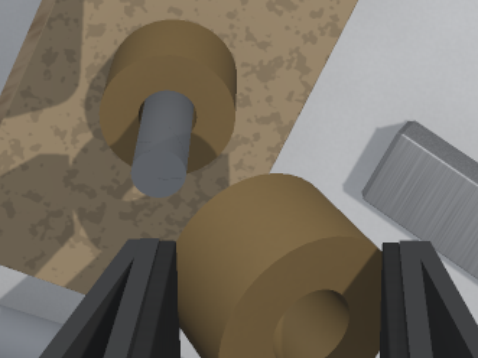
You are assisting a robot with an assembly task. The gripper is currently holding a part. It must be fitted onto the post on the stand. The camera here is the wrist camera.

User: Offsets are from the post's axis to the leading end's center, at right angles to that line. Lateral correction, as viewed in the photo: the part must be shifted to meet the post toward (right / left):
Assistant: Left
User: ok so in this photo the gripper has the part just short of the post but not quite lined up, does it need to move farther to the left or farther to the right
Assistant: farther to the left
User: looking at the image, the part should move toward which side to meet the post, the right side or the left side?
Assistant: the left side
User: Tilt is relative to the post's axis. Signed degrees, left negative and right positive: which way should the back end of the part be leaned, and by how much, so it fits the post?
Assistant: -27°
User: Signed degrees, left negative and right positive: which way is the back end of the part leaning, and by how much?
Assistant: +27°
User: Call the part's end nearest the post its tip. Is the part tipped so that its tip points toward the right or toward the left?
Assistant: Its tip points toward the left.
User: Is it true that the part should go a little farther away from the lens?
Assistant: Yes
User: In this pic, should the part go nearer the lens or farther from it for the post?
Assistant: Farther
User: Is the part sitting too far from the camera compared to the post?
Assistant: No
